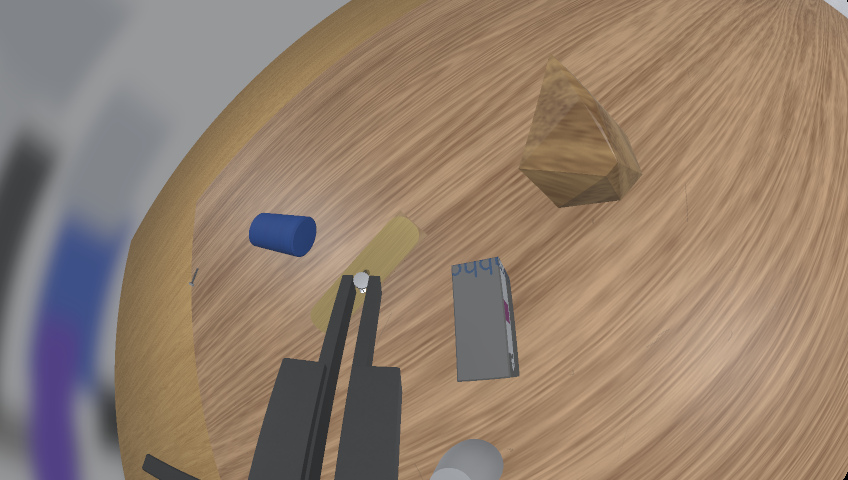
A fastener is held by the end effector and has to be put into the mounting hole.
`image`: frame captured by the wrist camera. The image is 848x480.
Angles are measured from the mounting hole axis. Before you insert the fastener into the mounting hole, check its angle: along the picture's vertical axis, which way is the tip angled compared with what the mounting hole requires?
Down

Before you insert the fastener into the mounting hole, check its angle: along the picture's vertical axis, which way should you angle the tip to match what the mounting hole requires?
Up

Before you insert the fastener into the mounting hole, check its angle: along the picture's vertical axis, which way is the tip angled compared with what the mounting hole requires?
Down

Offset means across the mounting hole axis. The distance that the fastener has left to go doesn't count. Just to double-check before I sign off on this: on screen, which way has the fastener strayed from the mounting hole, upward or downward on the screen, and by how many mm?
Downward, 7.4 mm

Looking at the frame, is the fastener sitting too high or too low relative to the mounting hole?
Too low

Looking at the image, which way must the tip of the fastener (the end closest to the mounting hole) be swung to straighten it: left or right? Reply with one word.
right

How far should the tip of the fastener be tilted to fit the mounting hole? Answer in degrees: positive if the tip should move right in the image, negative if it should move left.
+8°
